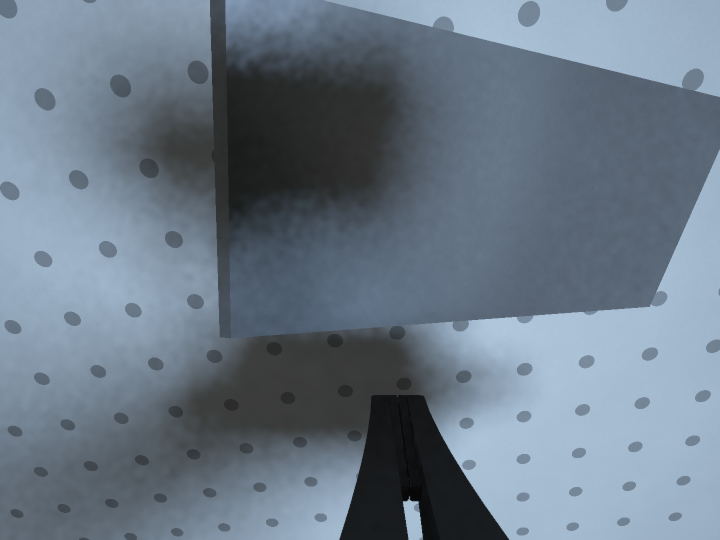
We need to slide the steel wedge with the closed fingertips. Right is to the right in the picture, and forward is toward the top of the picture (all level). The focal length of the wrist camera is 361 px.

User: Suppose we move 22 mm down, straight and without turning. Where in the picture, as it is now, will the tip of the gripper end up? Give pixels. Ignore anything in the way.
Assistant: (390, 354)

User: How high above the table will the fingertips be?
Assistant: -7 mm

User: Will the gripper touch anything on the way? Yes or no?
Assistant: Yes
